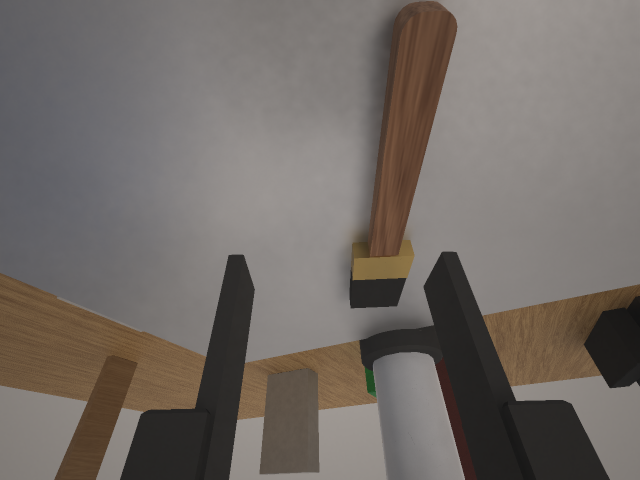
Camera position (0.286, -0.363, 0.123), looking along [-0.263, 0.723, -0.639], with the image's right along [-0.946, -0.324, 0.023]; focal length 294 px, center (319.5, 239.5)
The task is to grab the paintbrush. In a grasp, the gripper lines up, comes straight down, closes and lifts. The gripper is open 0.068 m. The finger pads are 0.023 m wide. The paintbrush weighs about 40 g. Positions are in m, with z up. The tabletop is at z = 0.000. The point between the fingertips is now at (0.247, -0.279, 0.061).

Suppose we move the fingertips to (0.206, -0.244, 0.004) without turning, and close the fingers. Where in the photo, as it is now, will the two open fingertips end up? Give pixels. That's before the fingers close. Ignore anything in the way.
(321, 235) and (429, 234)

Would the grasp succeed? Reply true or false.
true

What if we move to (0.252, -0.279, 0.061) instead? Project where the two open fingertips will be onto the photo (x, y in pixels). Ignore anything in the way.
(237, 269) and (419, 266)
